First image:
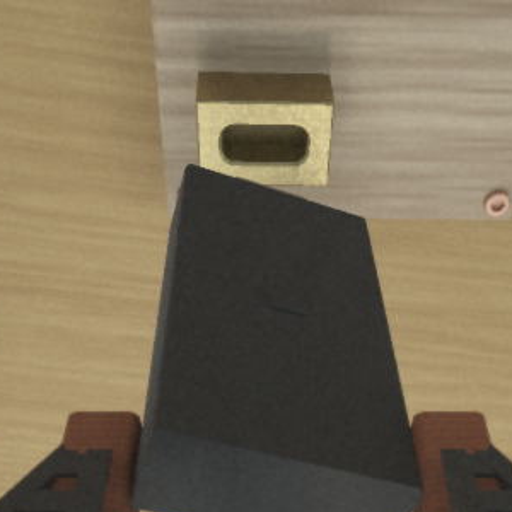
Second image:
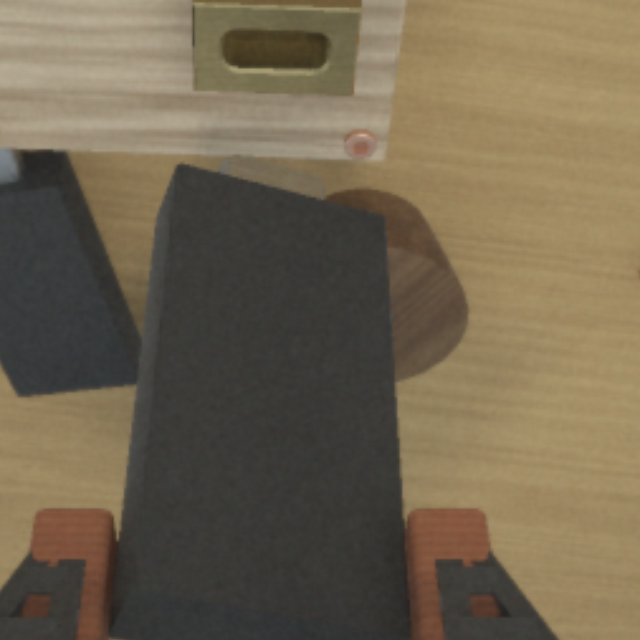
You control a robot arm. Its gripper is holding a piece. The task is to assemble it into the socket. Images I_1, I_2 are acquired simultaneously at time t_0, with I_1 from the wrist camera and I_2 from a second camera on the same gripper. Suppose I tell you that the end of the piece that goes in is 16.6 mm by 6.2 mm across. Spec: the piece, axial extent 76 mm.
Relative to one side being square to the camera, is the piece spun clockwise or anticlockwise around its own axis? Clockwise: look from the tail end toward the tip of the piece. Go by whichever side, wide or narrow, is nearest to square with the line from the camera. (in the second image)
clockwise

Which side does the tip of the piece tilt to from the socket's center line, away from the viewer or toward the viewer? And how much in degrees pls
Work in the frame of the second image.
toward, 3 degrees

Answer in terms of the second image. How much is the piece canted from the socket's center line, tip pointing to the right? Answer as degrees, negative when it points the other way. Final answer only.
0

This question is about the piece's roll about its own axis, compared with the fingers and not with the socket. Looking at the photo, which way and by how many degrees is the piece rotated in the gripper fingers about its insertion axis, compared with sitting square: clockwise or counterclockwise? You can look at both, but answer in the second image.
clockwise, 18°

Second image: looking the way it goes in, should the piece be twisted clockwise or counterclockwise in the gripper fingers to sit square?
counterclockwise

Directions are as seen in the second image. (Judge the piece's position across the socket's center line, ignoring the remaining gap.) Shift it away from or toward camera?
Toward

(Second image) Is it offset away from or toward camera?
Away

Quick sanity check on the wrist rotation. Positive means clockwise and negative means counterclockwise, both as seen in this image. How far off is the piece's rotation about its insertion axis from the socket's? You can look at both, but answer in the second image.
17°

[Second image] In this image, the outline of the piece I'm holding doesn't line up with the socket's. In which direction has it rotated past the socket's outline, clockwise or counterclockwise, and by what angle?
Clockwise, 17°.

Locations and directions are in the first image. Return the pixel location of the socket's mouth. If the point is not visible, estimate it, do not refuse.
(264, 145)

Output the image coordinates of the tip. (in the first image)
(267, 201)

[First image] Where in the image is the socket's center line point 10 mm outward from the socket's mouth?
(265, 168)

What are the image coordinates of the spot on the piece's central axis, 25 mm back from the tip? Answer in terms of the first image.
(269, 273)

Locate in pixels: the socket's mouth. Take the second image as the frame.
(275, 52)

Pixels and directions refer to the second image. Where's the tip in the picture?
(271, 177)

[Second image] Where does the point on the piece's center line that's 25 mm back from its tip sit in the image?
(268, 299)

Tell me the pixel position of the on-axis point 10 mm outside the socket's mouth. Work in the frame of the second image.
(274, 87)

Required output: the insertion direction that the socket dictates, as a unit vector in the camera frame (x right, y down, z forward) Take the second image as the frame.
[0.02, -0.72, 0.70]

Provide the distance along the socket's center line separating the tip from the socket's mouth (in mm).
29.0 mm

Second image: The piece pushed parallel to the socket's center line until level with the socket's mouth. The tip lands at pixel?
(273, 68)

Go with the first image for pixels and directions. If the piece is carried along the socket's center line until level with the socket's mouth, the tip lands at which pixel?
(265, 130)

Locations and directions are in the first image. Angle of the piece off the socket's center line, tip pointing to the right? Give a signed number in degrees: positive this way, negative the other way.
0
